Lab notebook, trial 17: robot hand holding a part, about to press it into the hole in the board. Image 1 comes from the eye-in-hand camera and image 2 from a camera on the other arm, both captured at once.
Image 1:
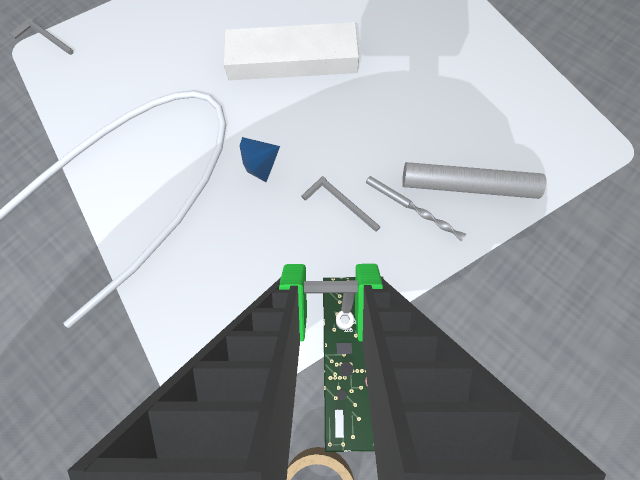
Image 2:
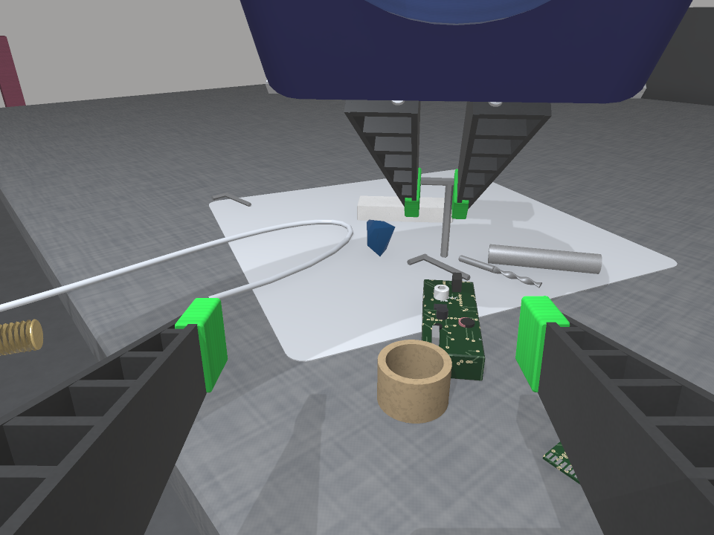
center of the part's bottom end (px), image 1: (346, 309)
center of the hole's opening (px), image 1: (345, 319)
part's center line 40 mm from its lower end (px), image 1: (350, 288)
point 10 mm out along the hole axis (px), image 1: (345, 315)
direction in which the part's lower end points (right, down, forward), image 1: [0.03, 0.33, 0.94]
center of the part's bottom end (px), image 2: (444, 256)
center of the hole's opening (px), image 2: (441, 287)
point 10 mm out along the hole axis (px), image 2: (442, 271)
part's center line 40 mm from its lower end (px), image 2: (449, 185)
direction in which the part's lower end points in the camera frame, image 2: [0.01, 0.90, 0.44]
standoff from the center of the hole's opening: 18.8 mm
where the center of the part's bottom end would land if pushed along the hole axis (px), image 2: (441, 286)
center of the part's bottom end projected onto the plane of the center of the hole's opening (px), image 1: (344, 316)

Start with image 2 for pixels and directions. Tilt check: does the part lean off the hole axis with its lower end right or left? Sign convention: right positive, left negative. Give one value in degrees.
0

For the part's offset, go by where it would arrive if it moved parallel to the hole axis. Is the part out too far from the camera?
Yes

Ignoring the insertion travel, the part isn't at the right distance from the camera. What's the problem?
It's too far from the camera.

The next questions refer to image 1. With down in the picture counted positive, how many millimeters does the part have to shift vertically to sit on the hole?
1.2 mm

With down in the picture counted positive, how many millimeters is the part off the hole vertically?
-1.2 mm
